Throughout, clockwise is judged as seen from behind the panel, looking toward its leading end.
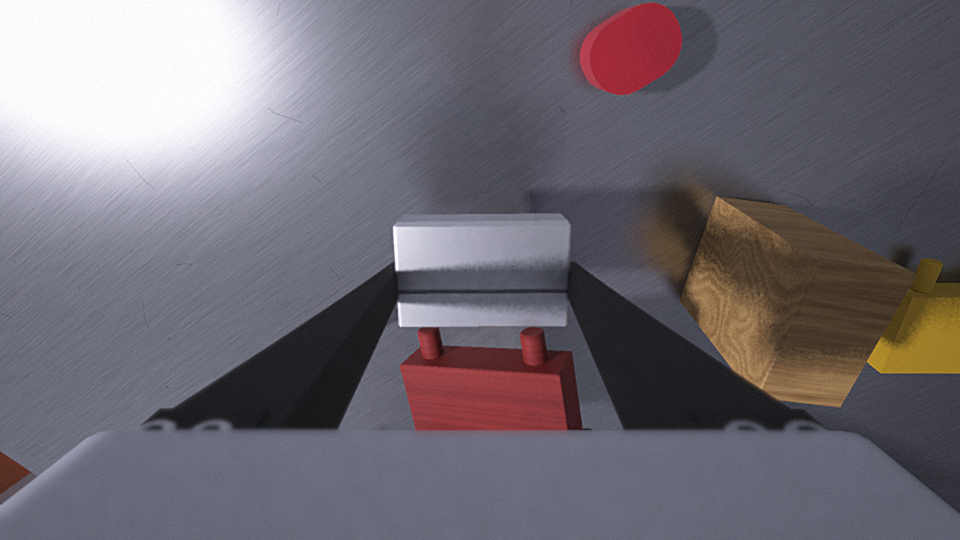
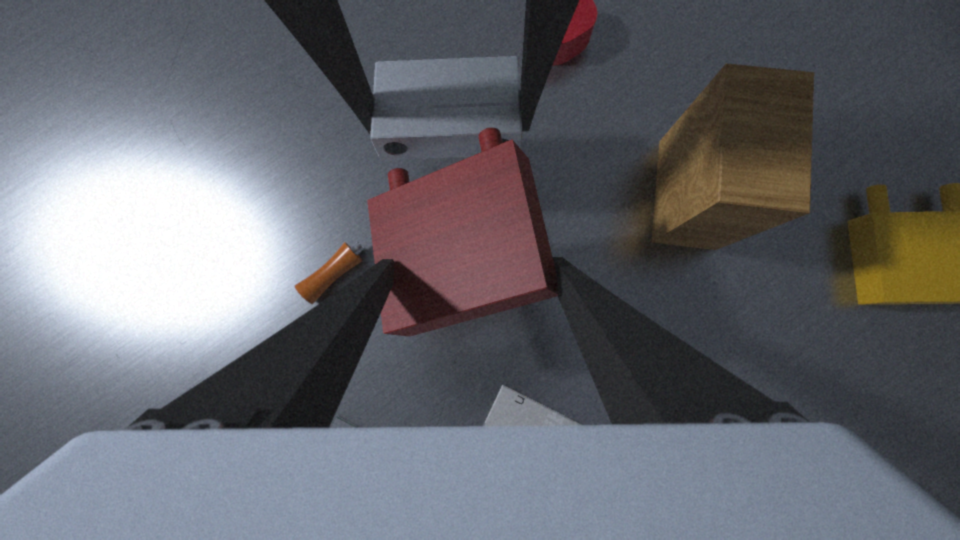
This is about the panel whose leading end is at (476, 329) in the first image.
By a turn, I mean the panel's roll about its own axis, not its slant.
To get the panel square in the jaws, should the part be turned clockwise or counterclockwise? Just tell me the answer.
clockwise
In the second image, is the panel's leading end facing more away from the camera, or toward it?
away
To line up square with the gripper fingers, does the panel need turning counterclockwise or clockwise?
clockwise
